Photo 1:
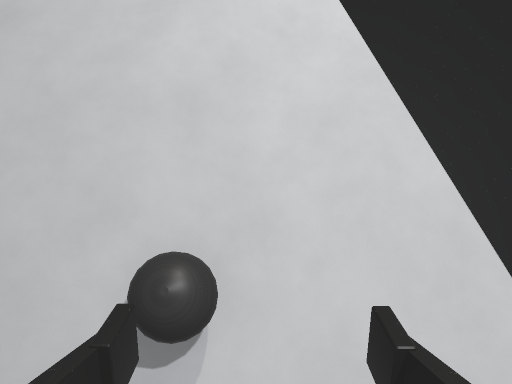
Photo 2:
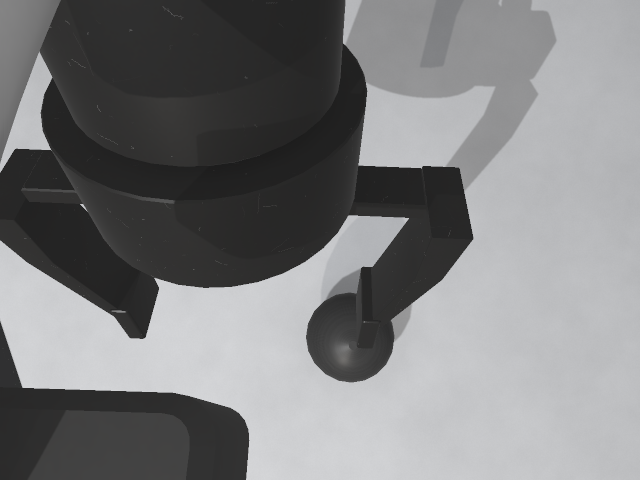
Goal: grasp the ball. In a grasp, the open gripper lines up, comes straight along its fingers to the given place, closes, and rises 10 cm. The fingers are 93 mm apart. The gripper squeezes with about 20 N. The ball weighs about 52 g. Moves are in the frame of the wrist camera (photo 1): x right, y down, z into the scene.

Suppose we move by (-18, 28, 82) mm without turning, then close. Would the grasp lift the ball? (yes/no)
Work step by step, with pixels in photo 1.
Open fingertips: (150, 328) and (299, 329)
Their height above the table: 21 mm
Way in: a finger hits the ball at (140, 326).
Answer: no
